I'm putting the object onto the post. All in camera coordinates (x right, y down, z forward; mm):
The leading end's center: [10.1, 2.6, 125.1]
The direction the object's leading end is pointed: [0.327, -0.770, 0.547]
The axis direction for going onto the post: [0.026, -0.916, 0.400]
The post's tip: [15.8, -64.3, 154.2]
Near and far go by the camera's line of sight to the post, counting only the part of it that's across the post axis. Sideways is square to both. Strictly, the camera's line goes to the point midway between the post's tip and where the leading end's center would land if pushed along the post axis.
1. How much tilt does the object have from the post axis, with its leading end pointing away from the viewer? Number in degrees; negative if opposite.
+13
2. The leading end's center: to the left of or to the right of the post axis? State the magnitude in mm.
Left, 3.8 mm
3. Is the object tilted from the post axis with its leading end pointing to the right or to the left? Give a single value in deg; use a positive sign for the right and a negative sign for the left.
+16
